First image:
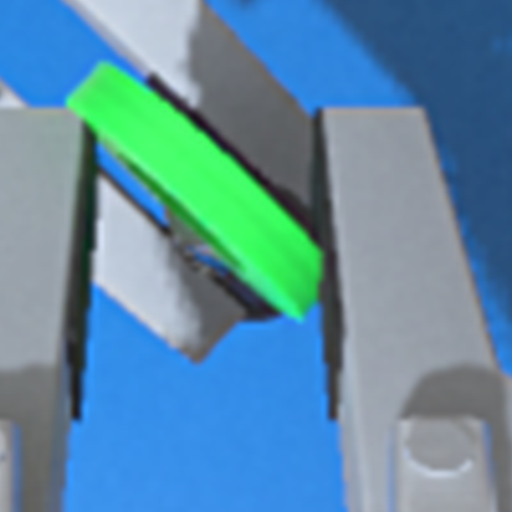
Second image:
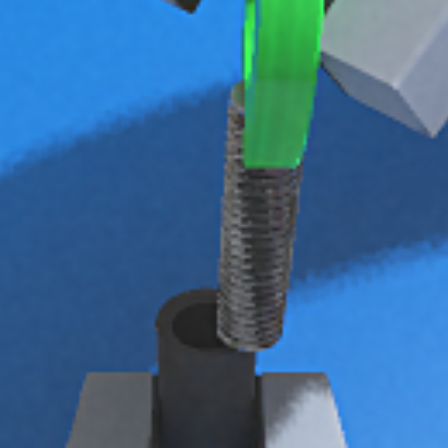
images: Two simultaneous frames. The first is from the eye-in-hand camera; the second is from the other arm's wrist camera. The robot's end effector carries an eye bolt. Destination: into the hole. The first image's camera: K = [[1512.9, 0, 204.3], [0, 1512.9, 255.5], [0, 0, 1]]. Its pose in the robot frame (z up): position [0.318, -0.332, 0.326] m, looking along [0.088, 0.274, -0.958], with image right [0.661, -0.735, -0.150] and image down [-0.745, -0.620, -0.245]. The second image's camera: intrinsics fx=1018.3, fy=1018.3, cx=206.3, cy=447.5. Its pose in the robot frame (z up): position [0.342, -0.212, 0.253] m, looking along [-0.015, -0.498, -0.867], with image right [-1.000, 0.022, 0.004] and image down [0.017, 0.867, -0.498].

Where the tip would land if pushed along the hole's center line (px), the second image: (249, 343)
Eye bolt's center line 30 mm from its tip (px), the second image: (269, 98)
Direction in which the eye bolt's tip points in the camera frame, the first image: [0.03, 0.10, 0.99]
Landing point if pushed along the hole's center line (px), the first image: (211, 244)
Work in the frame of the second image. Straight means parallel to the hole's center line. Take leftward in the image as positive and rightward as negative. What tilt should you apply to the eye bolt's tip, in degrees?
-2°
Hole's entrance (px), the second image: (206, 321)
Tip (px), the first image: (211, 242)
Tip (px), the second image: (249, 330)
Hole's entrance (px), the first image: (264, 235)
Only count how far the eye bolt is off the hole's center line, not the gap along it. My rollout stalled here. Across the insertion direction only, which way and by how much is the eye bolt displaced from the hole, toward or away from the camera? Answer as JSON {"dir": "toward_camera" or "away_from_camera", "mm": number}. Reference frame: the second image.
{"dir": "toward_camera", "mm": 3.8}
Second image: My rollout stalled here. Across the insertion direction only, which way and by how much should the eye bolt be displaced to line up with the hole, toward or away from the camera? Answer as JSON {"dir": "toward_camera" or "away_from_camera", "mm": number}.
{"dir": "away_from_camera", "mm": 3.8}
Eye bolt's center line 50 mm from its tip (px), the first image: (196, 176)
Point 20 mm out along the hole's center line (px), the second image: (206, 180)
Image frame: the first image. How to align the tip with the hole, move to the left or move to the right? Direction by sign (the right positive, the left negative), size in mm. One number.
6.3
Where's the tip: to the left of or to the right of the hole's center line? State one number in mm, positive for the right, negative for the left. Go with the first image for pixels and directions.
-6.3
